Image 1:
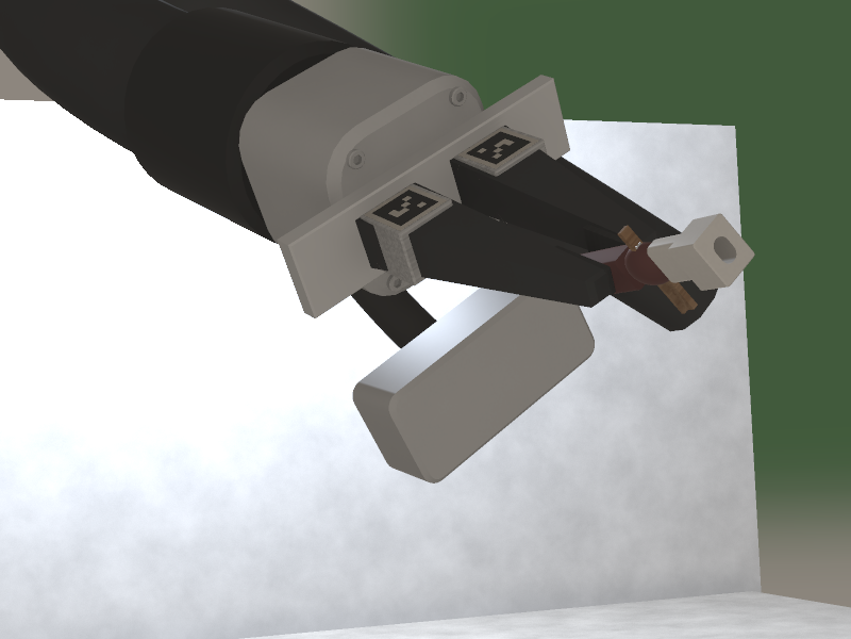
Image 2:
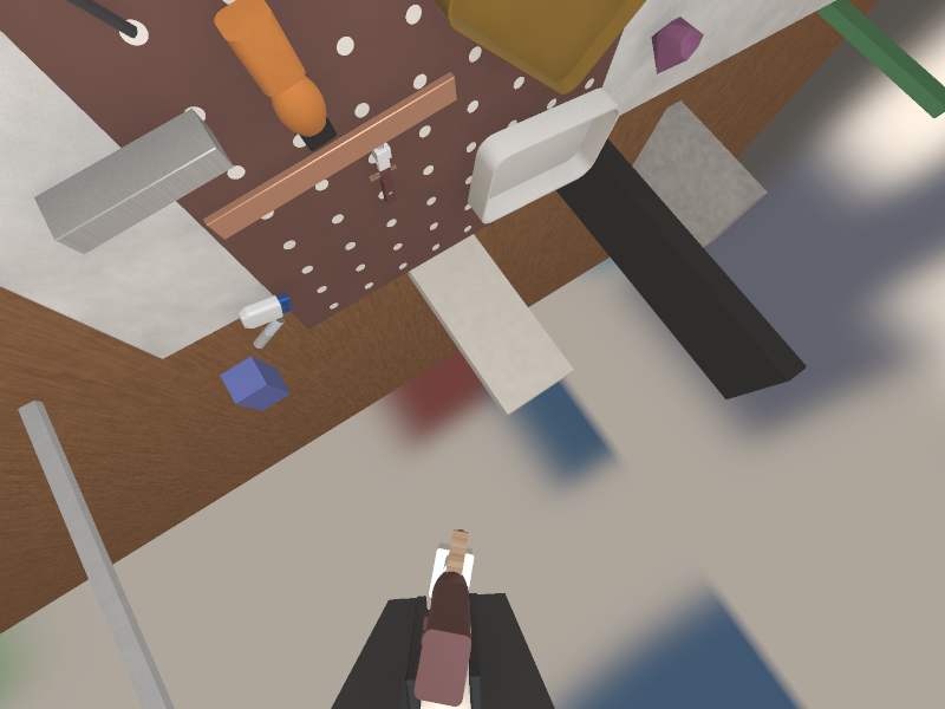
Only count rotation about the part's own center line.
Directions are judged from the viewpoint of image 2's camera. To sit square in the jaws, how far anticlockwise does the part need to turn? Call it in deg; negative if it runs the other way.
13
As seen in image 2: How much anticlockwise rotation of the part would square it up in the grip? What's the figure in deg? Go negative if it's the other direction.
13
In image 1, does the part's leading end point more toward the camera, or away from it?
toward
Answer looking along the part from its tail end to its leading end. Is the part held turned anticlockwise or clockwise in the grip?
clockwise
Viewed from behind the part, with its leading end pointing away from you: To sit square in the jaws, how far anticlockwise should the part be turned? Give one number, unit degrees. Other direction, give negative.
13
